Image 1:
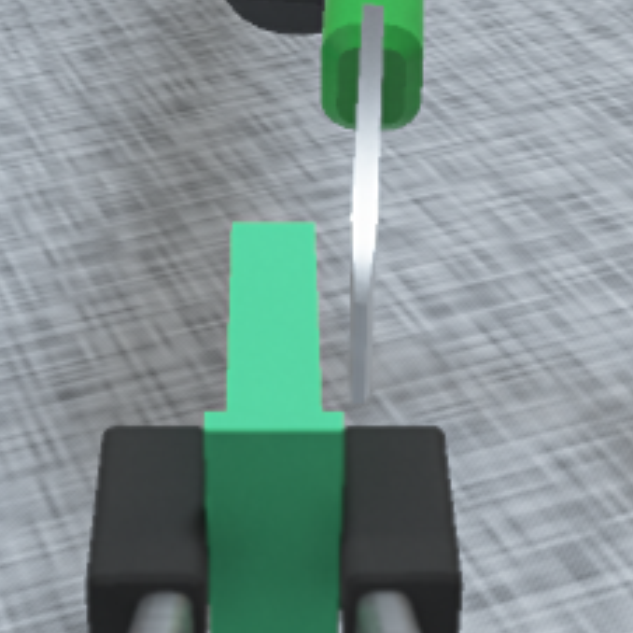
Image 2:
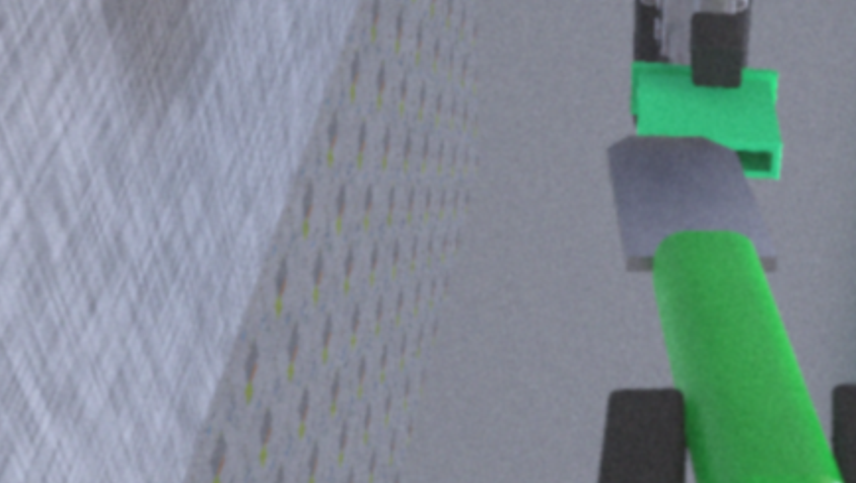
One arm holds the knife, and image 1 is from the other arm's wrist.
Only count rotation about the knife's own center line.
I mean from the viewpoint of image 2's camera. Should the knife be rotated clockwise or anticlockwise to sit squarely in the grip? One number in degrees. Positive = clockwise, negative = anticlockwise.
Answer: -5
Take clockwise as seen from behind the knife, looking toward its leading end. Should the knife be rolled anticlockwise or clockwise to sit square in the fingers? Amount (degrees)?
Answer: anticlockwise, 5°
